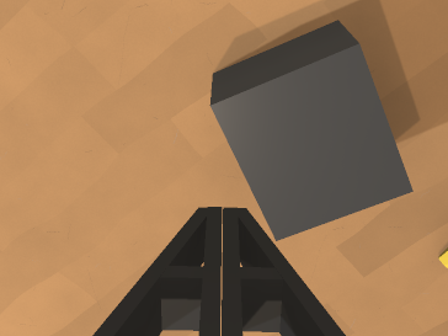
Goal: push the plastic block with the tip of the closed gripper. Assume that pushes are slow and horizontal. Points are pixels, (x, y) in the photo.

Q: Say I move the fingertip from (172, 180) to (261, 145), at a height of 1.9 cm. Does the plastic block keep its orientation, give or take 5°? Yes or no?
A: Yes

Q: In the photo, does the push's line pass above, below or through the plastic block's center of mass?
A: Through it

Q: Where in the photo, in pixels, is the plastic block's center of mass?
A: (307, 129)

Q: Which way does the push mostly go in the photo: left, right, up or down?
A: right
